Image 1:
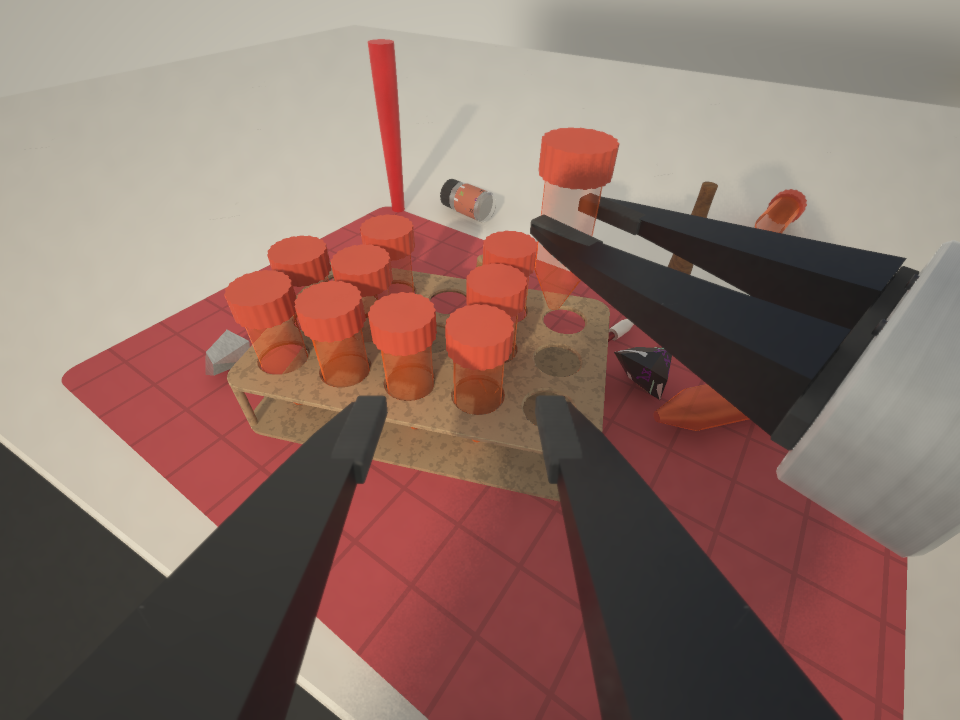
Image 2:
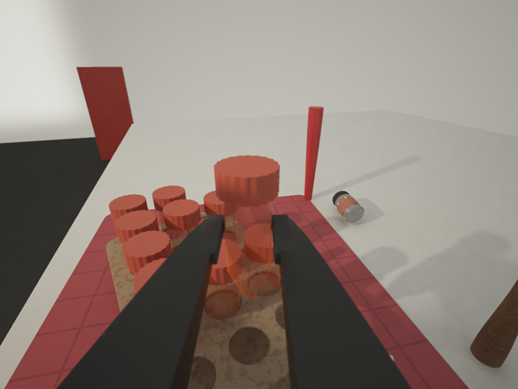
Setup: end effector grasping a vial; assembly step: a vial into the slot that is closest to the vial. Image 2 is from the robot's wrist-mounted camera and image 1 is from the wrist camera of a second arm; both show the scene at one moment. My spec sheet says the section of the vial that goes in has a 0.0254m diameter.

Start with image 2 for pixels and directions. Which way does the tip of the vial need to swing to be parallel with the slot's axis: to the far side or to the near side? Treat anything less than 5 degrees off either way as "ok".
ok

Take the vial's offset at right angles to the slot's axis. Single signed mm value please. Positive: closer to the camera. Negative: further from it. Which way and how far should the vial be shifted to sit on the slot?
8.7

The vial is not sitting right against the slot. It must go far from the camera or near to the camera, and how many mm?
Near to the camera, by 8.7 mm.
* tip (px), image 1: [553, 306]
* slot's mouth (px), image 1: [557, 359]
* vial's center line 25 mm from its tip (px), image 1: [560, 266]
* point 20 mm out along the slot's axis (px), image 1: [562, 332]
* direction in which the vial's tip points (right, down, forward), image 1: [-0.02, 0.72, 0.69]
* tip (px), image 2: [249, 295]
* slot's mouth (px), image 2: [249, 342]
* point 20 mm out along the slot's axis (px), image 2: [248, 321]
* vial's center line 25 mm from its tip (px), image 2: [249, 263]
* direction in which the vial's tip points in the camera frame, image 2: [0.00, 0.90, 0.44]
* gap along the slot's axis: 32.5 mm
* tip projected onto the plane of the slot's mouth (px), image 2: [250, 330]
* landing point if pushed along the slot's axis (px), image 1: [546, 351]

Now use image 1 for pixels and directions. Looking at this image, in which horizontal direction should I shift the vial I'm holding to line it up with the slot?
To the right.

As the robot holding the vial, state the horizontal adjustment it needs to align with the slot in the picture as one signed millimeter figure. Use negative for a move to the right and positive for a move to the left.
-6.9 mm

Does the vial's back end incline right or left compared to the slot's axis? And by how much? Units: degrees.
0 degrees
